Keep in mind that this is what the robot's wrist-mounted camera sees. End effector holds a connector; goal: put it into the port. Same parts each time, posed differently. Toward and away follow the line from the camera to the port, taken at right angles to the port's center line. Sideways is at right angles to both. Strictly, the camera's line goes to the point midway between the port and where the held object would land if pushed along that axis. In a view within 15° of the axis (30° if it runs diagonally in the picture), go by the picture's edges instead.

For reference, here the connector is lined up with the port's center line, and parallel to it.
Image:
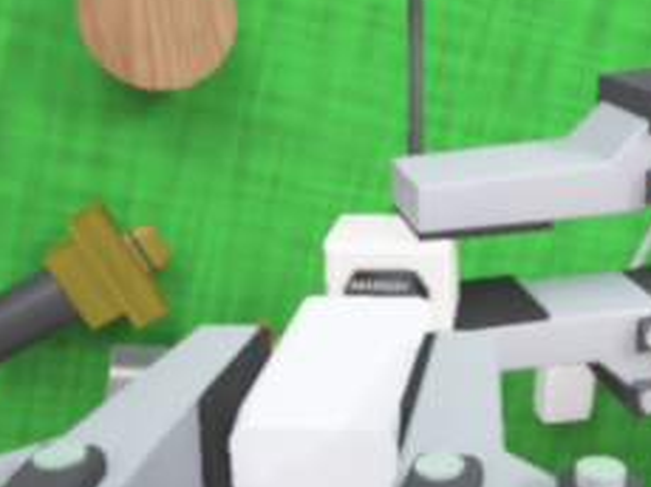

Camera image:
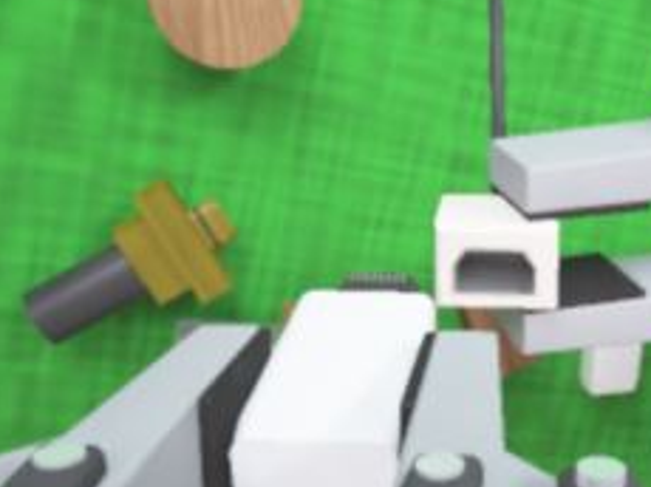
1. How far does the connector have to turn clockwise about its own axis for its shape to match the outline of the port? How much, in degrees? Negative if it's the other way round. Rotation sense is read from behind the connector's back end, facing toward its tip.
0.0
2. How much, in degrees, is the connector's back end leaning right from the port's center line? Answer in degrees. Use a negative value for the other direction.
0.5
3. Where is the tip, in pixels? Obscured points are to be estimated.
x=380, y=292
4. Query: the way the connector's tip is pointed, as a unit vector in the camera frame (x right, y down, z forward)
[0.02, -0.36, 0.93]

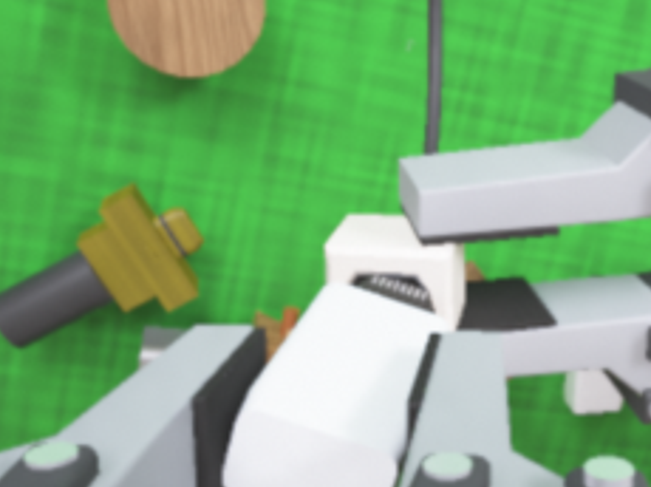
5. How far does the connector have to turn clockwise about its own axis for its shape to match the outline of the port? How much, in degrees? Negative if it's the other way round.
-17.1
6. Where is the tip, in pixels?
x=395, y=302
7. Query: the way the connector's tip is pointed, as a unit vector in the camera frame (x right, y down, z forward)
[0.08, -0.30, 0.95]

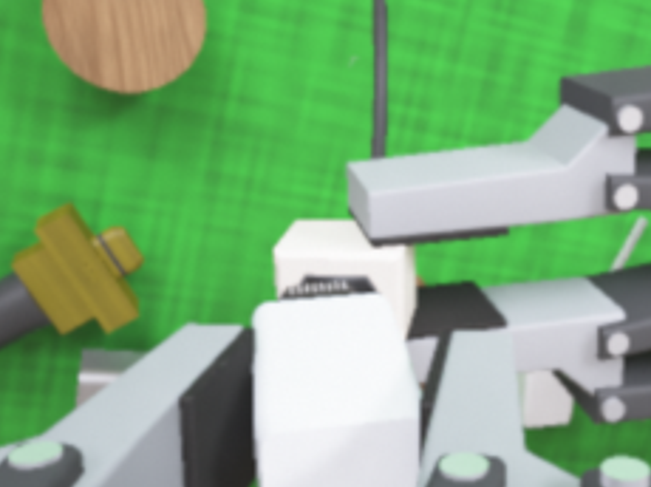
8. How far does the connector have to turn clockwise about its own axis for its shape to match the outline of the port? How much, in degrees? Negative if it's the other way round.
0.0
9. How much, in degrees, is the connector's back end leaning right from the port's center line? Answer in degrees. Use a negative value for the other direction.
14.1
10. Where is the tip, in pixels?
x=318, y=304
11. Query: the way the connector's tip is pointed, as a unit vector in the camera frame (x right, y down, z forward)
[-0.26, -0.29, 0.92]

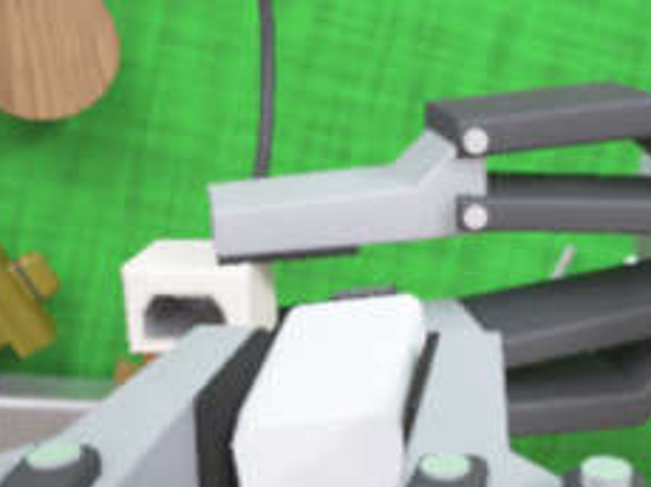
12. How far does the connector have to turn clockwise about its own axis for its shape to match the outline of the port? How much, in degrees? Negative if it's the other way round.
6.6
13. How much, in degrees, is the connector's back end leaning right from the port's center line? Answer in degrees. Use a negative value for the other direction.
3.8
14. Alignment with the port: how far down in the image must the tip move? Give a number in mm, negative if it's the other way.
3
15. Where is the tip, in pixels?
x=367, y=308
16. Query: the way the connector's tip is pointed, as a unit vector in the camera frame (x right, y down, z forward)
[-0.04, -0.27, 0.96]

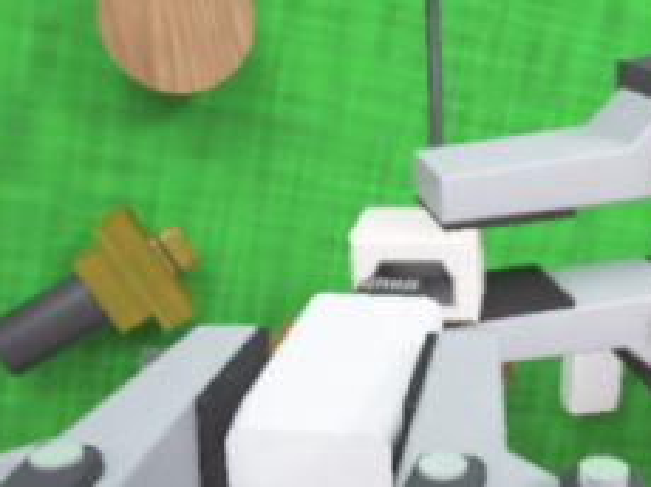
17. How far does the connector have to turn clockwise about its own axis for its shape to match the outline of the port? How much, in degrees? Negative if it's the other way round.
-2.0
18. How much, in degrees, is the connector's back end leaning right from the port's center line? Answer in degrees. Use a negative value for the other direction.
-1.7
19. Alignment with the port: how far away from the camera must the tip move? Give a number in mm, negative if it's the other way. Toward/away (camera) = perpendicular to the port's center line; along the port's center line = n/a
-2
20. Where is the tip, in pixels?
x=392, y=300
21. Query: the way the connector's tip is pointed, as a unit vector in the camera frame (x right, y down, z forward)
[0.07, -0.31, 0.95]

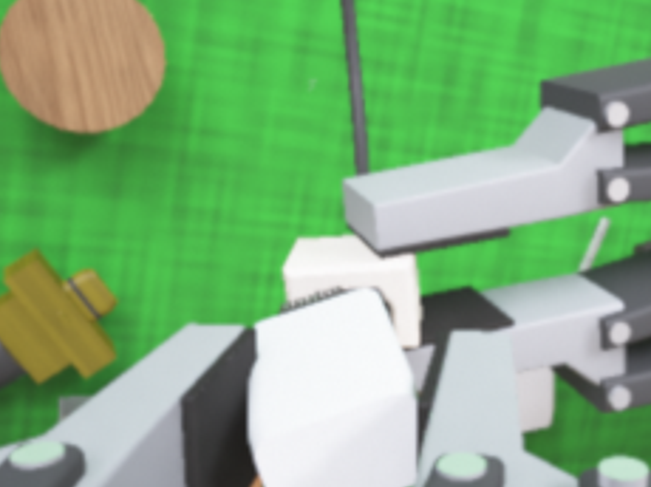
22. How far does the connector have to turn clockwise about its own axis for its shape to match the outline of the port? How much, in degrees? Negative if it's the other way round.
11.5
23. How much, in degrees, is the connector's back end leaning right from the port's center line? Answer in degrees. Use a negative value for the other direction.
9.9
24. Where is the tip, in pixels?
x=317, y=314
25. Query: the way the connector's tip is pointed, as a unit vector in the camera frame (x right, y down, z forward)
[-0.26, -0.23, 0.94]

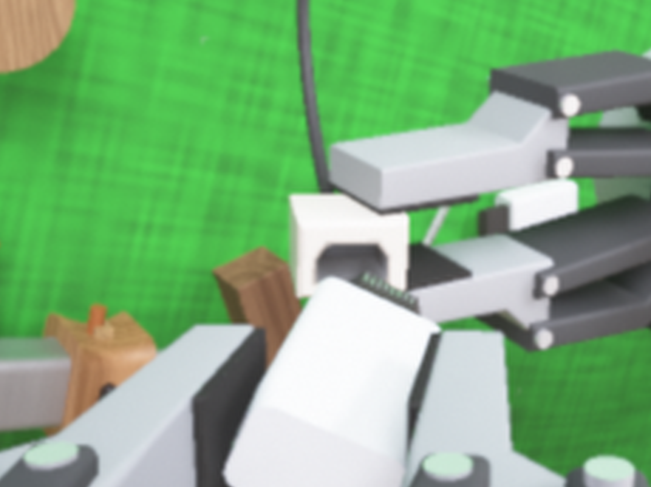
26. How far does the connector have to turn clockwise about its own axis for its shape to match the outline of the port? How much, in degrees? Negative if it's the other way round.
-21.6
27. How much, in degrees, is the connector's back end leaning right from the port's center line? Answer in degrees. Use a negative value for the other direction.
-17.3
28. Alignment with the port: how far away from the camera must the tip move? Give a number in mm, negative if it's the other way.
5
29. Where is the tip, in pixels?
x=381, y=302
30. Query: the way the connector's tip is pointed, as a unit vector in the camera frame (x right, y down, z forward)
[0.02, -0.30, 0.95]
